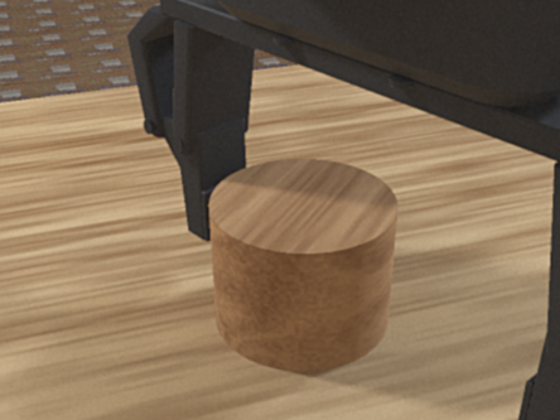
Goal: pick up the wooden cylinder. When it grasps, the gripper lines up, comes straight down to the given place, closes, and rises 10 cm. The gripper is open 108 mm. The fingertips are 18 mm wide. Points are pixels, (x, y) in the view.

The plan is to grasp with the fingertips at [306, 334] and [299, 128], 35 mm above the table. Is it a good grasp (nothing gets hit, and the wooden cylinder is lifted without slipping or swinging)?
Yes.
